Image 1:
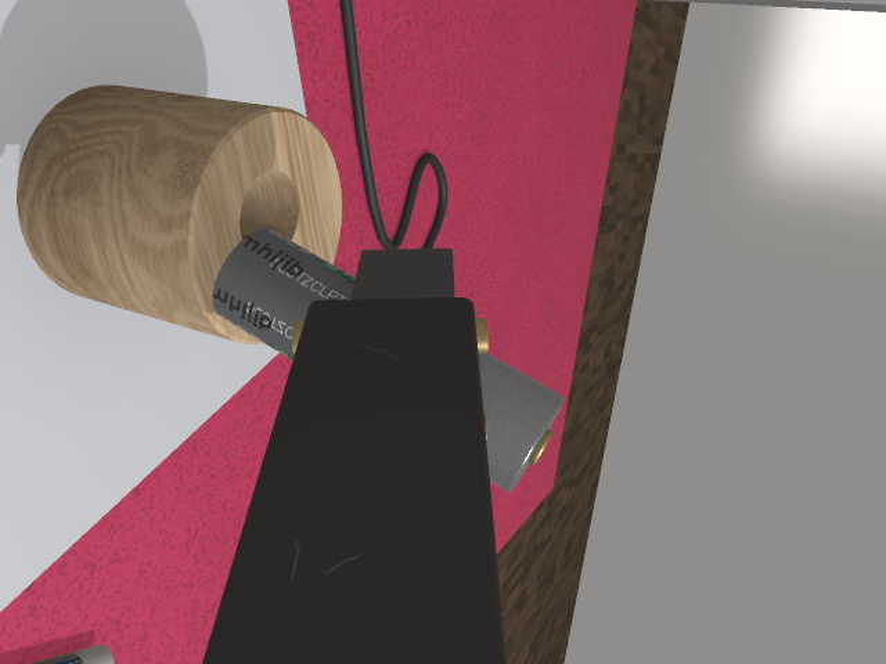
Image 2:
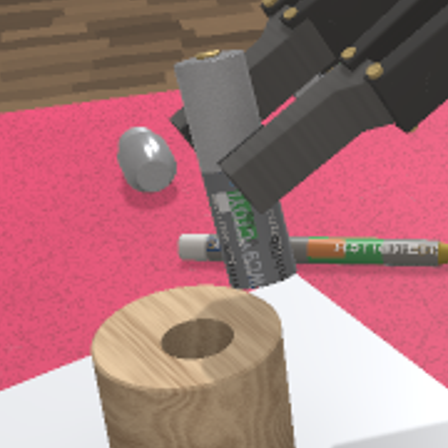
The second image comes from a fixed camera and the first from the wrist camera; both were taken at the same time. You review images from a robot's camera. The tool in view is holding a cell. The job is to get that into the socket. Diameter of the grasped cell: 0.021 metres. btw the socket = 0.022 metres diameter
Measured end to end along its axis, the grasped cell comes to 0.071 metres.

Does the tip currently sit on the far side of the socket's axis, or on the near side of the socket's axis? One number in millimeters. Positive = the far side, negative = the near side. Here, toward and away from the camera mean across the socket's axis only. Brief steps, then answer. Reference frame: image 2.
Image 2: tip at (264, 278), socket at (197, 338)
Image 1: tip at (245, 272), socket at (270, 216)
Let g be the gap along the axis, d the offset away from image 2's camera, and s the offset to the right in image 2
s ≈ 22.3 mm
In image 2 it looks 15.0 mm out along the axis: 0.83 g + 0.55 d - 0.02 s = 15.0
In image 1 it looks 12.5 mm across the axis (down is positive): 0.99 d + 0.14 s = 12.5
Solving: g = 12.3 mm, d = 9.5 mm
Final answer: +9.5

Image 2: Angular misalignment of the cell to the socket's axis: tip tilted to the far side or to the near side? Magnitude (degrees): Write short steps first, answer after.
If it were straight, the cell would be seen about 59° from end-on
It's seen about 76° from end-on
Its tail end leans 76 - 59 = 17° to the far side, so its tip points to the near side
Final answer: Near side, 17 deg

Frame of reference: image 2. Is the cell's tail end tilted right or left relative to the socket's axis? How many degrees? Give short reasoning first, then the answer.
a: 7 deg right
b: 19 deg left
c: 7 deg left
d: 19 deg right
Tip at (264, 278)
50 mm back along its center line: (224, 122)
If it were straight, that would be at (246, 133)
The difference has a component of 19.4 px left
At about 3.43 px/mm, that's 19.4 / 3.43 = 5.7 mm
Its tail end leans asin(5.7 / 50) = 7° that way, so its tip points right
Final answer: c
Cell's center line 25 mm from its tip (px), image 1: (343, 330)
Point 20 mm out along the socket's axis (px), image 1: (340, 230)
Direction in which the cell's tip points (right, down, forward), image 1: [-0.85, -0.49, 0.21]
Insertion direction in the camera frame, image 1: [-0.89, -0.22, 0.40]
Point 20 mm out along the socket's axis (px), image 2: (189, 283)
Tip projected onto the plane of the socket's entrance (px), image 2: (267, 311)
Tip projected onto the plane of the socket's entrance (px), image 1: (201, 261)

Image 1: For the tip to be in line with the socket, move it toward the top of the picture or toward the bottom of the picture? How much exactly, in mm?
Up, 13.4 mm

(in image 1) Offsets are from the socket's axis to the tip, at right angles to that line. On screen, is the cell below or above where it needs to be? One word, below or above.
below
